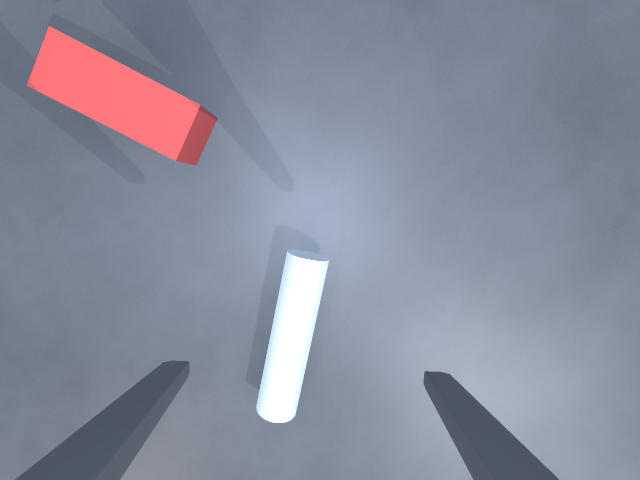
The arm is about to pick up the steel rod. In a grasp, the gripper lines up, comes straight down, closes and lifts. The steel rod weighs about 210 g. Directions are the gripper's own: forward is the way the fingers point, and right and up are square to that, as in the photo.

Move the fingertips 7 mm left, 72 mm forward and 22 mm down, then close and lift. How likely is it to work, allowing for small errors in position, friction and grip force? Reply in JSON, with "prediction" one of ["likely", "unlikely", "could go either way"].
{"prediction": "could go either way"}

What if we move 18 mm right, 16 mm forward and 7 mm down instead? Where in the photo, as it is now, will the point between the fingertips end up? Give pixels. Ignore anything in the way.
(363, 370)

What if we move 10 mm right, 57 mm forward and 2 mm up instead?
(333, 300)

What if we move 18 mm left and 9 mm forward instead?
(248, 354)

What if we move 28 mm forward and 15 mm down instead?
(307, 371)

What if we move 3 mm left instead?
(297, 372)

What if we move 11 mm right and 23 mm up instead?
(354, 295)

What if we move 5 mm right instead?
(326, 373)
